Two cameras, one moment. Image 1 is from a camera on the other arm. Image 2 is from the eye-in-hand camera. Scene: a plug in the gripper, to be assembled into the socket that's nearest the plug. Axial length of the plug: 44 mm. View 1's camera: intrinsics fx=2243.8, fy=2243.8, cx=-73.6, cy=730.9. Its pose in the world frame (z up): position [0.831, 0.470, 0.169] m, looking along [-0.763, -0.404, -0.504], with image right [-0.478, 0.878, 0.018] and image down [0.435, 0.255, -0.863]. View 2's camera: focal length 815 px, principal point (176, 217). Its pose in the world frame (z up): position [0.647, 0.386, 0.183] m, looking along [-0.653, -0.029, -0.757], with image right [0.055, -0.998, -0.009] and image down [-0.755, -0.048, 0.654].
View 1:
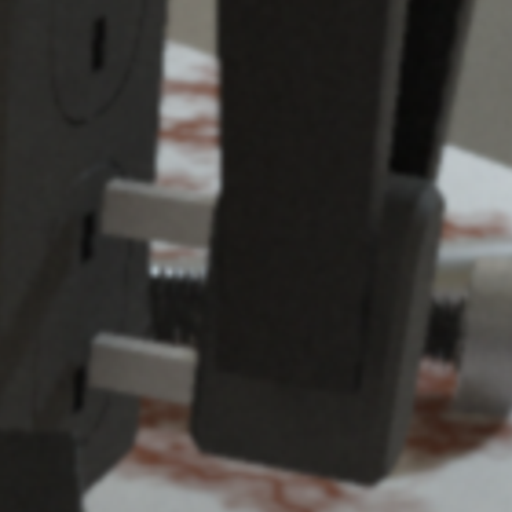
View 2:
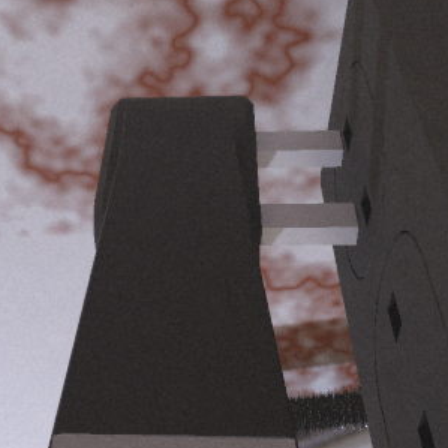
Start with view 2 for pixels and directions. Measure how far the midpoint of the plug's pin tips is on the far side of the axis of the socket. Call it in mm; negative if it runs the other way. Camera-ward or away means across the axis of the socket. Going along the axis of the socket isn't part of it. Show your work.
View 2: tip at (349, 183), socket at (356, 168)
View 1: tip at (97, 283), socket at (83, 314)
Let g be the gap along the axis, d the offset away from view 2's camera, and s the offset downward in view 2
s ≈ 2.9 mm
In view 2 it looks 1.0 mm out along the axis: 0.98 g + 0.21 d = 1.0
In view 1 it looks -4.5 mm across the axis (down is positive): 0.52 d - 0.85 s = -4.5
Solving: g = 1.9 mm, d = -3.9 mm
So: -3.9

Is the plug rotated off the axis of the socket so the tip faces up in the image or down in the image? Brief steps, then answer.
Tip at (349, 183)
30 mm back along its center line: (184, 186)
If it were straight, that would be at (184, 181)
The difference has a component of 4.9 px down in the image
At about 5.49 px/mm, that's 4.9 / 5.49 = 0.9 mm
Its rear end leans asin(0.9 / 30) = 2° that way, so its tip points up in the image
So: Up

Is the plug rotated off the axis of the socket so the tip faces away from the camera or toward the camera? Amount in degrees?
Toward, 3°
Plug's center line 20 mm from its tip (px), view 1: (238, 308)
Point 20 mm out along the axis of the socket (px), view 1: (219, 339)
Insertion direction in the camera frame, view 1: [-0.90, -0.24, 0.37]
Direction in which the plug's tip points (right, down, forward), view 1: [-0.92, -0.23, 0.31]
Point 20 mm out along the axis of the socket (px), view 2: (248, 166)
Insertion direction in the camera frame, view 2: [1.00, 0.01, 0.00]
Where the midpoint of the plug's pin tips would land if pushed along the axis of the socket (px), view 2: (360, 183)
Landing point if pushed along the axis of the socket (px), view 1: (84, 281)
